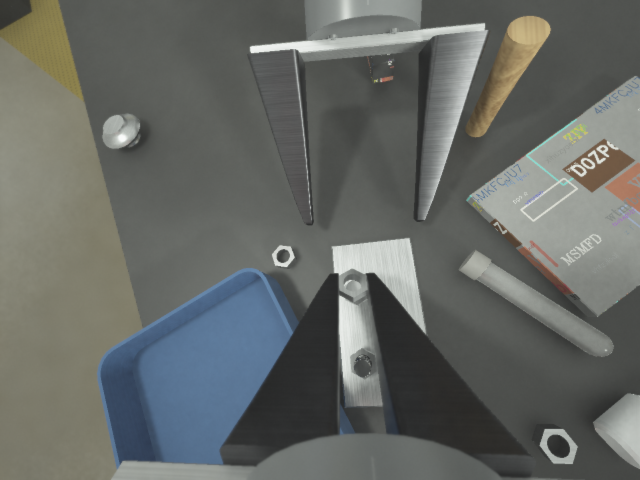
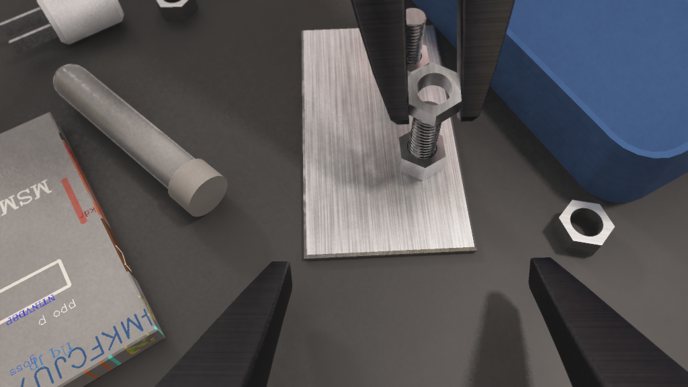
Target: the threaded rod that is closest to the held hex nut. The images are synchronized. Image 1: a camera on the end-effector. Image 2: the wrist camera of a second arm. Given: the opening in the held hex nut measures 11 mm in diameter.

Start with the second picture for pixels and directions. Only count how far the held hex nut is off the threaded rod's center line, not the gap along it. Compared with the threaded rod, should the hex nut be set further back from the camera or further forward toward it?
Further forward
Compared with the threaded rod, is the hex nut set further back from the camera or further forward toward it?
Further back
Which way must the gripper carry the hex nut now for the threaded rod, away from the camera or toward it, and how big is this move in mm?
Toward the camera, 1 mm.
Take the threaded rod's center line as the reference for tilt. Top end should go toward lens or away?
away
